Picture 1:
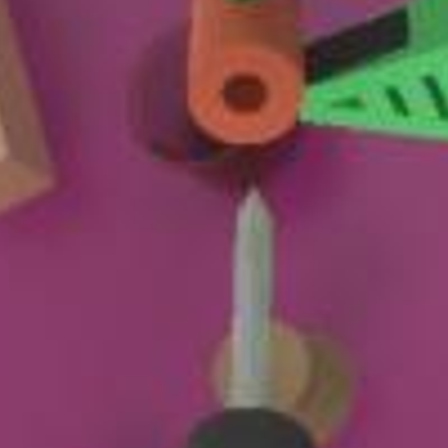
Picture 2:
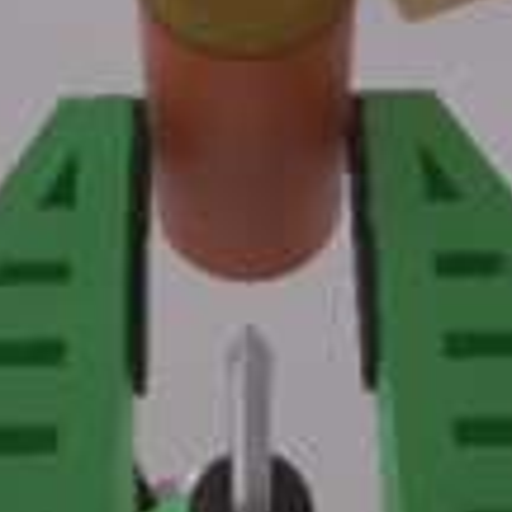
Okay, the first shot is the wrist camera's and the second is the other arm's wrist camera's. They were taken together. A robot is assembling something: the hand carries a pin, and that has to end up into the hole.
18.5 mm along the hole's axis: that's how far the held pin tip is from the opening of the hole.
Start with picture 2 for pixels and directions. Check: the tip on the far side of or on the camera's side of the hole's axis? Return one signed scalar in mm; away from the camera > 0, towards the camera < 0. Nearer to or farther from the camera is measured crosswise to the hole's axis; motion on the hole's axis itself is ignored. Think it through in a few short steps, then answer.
Picture 2: tip at (249, 327), hole at (248, 192)
Picture 1: tip at (254, 188), hole at (245, 95)
Let g be the gap along the axis, d the offset away from picture 2's camera, and s the offset to the right in picture 2
s ≈ 0.1 mm
In picture 2 it looks 10.0 mm out along the axis: 0.48 g - 0.88 d = 10.0
In picture 1 it looks 9.6 mm out along the axis: 0.55 g + 0.4 d + 0.73 s = 9.6
Solving: g = 18.3 mm, d = -1.4 mm
=> -1.4
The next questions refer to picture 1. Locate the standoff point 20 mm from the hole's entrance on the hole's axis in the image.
(242, 201)
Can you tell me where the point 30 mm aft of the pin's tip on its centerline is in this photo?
(250, 383)
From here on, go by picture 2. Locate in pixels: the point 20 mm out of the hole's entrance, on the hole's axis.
(248, 319)
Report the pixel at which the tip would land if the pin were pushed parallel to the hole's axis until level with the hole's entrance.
(248, 209)
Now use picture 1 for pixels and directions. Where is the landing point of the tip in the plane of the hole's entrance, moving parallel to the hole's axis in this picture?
(256, 91)
